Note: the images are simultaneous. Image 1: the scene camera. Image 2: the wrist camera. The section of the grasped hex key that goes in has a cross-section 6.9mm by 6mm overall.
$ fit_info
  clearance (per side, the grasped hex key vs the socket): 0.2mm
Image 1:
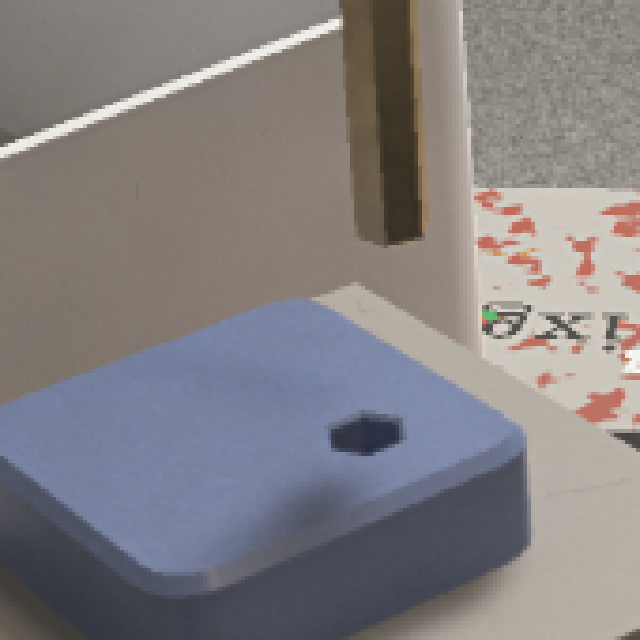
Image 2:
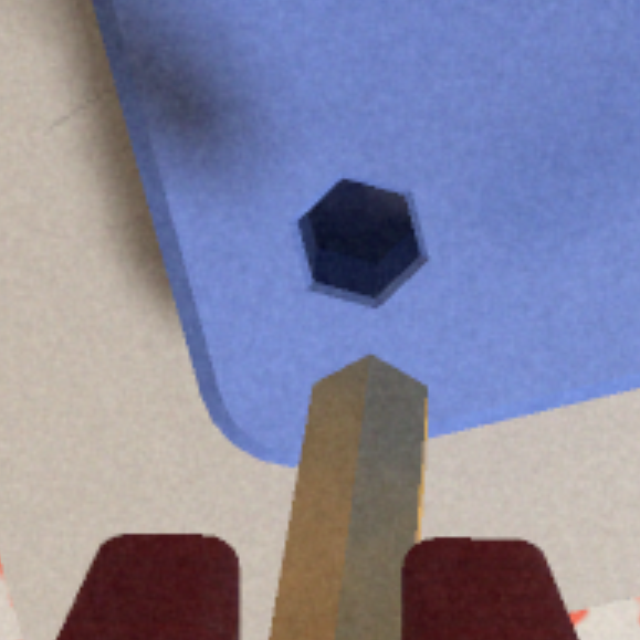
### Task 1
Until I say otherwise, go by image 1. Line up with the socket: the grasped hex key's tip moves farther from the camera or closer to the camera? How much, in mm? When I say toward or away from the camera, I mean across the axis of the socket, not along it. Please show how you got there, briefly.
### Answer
Image 1: tip at x=392, y=232, socket at x=364, y=433
Image 2: tip at x=370, y=414, socket at x=358, y=240
Let g be the gap along the axis, d the offset away from image 1's camera, and s the offset to the right in image 1
s ≈ 4.0 mm
In image 1 it looks 17.4 mm out along the axis: 0.87 g + 0.5 d = 17.4
In image 2 it looks 1.2 mm across the axis (right is positive): 0.97 d - 0.25 s = 1.2
Solving: g = 18.7 mm, d = 2.3 mm
=> 2.3 mm closer

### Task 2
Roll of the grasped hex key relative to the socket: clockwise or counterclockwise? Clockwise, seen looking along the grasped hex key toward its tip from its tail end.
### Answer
Clockwise

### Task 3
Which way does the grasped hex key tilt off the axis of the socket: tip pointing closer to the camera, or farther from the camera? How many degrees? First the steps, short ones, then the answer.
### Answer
If it were straight, the grasped hex key would be seen about 64° from end-on
It's seen about 63° from end-on
Its tail end leans 64 - 63 = 1° closer to the camera, so its tip points farther from the camera
=> 1° farther

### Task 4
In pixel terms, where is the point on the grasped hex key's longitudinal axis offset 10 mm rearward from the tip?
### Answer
x=386, y=128

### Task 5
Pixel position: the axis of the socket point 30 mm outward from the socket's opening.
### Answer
x=337, y=129

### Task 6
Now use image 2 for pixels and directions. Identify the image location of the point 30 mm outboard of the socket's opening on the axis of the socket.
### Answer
x=348, y=392

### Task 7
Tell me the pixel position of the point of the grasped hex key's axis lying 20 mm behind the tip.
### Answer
x=354, y=542

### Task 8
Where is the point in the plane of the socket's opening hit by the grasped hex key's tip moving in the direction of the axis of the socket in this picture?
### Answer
x=374, y=317

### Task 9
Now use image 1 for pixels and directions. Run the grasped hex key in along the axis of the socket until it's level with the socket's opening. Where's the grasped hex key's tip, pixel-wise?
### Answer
x=407, y=416

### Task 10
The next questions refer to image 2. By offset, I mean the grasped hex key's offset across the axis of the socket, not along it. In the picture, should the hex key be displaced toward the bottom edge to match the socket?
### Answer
No
